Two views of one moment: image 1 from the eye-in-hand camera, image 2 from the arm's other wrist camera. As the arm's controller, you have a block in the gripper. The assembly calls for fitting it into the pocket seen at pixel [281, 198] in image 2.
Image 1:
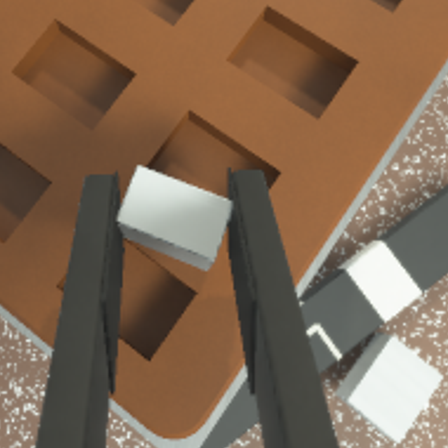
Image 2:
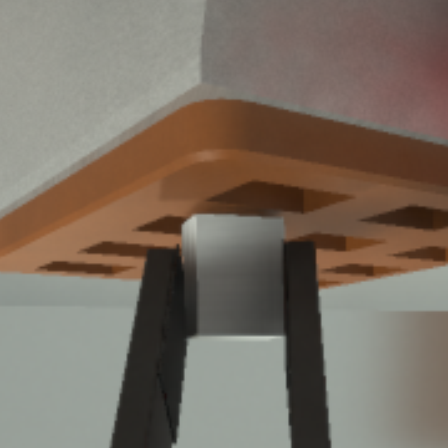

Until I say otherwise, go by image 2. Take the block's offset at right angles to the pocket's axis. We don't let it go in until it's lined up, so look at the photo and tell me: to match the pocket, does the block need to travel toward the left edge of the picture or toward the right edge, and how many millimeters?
Toward the right edge, 10.1 mm
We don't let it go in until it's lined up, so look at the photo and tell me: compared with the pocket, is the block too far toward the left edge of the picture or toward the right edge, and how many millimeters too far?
Toward the left edge, 10.1 mm
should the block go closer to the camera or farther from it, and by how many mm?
closer to the camera, 13.0 mm
